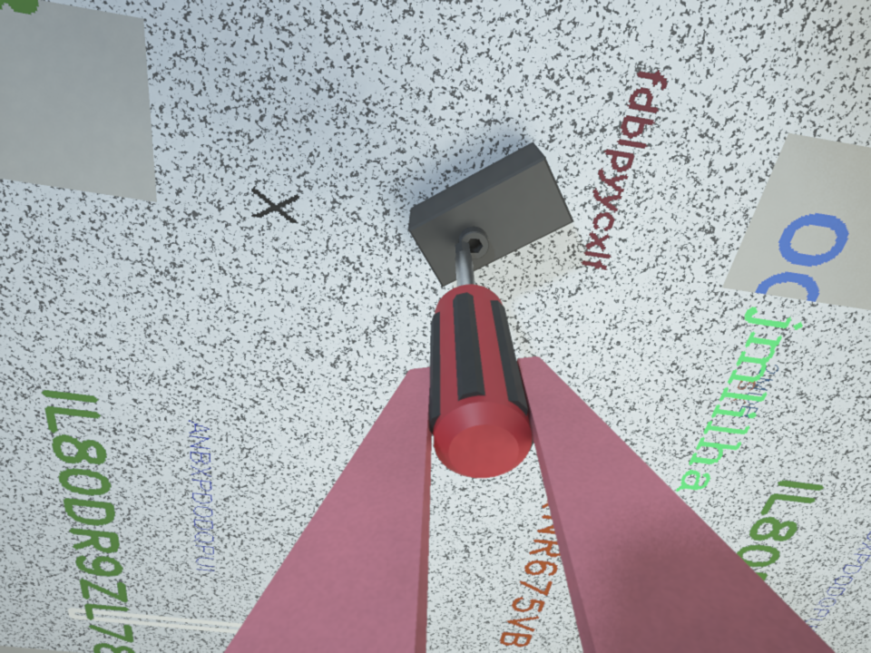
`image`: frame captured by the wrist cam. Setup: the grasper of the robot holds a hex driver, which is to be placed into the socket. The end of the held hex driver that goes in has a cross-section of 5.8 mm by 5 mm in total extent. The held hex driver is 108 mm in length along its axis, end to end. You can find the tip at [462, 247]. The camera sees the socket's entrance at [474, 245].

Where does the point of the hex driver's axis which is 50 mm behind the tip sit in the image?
[469, 312]

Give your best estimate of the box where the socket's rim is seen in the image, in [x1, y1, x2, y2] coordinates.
[466, 238, 482, 253]

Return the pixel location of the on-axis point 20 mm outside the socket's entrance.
[478, 267]

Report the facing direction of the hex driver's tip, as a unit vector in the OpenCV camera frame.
[-0.01, -0.49, 0.87]

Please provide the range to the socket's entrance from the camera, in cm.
20.6 cm

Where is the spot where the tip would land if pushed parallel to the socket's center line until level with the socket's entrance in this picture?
[462, 247]

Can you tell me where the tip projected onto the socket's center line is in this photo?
[474, 246]

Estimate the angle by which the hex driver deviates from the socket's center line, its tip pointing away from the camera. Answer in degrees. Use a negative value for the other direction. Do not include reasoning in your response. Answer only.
-1

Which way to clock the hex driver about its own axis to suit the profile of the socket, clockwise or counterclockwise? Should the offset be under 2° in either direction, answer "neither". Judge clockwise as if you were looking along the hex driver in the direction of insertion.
counterclockwise

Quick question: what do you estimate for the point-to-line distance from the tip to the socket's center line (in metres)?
0.0043 m
